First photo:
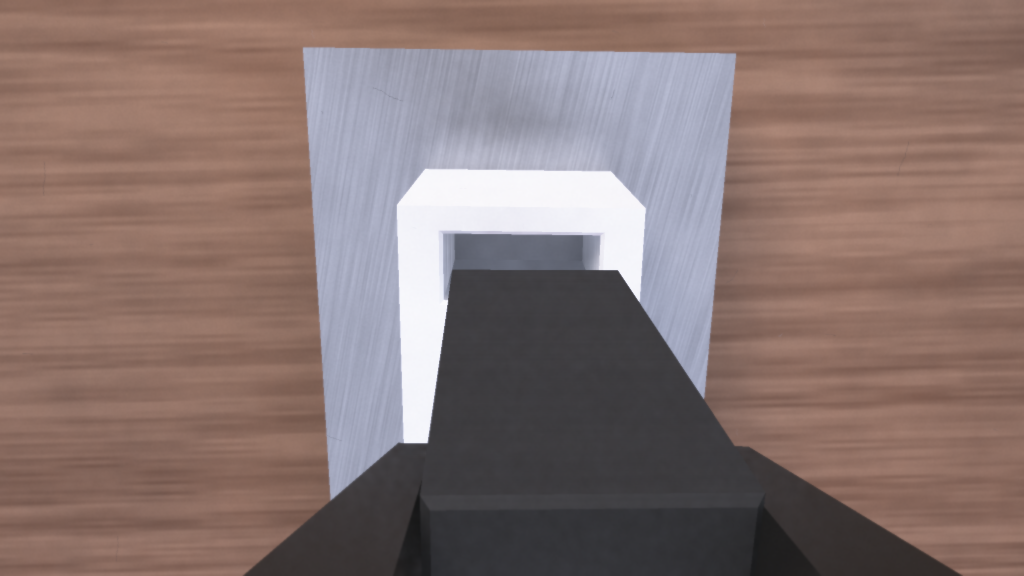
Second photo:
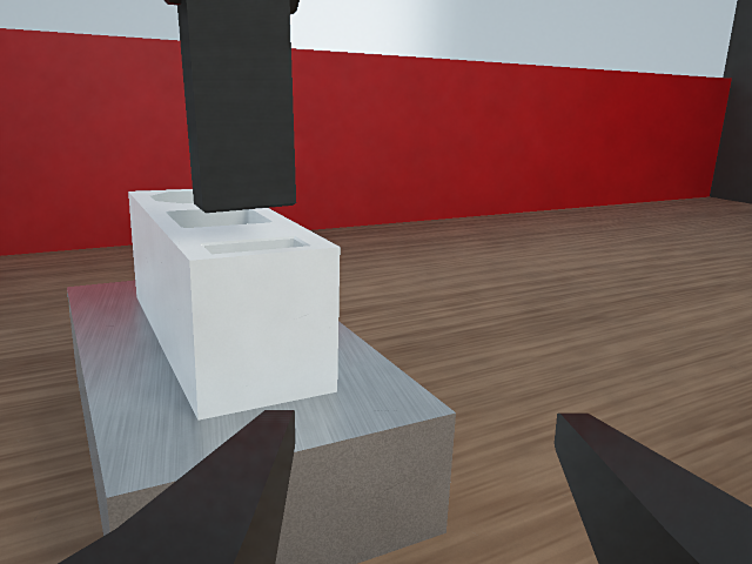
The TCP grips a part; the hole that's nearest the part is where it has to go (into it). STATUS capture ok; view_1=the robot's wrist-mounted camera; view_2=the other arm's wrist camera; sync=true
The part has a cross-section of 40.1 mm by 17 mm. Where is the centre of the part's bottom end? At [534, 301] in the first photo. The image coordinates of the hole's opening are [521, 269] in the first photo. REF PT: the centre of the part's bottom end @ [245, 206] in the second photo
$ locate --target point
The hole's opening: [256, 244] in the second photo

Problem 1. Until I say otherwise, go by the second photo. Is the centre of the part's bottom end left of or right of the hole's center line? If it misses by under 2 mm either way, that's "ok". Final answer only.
left
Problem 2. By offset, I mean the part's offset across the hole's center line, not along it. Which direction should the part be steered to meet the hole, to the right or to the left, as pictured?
It should be steered to the right.
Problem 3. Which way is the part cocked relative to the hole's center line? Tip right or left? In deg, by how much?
2 deg right
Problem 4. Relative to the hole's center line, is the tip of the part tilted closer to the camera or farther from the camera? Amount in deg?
1 deg farther
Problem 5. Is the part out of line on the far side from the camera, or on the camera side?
On the far side from the camera, 3 mm.
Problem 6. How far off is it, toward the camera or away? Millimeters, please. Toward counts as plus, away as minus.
-3 mm
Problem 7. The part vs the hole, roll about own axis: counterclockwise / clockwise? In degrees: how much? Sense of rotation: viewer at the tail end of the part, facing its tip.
0 deg
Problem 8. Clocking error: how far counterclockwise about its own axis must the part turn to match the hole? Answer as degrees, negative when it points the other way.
0
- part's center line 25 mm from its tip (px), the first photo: [542, 336]
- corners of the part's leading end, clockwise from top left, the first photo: [457, 273], [612, 273], [609, 329], [457, 329]
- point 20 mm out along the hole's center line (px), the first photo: [522, 290]
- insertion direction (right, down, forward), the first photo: [0.00, -0.28, 0.96]
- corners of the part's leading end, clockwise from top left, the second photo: [197, 207], [281, 199], [292, 205], [205, 213]
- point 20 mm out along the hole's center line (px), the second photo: [255, 198]
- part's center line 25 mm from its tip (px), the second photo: [242, 147]
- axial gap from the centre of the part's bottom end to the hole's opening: 16 mm
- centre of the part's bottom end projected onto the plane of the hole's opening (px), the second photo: [246, 243]
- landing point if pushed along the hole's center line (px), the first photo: [532, 283]
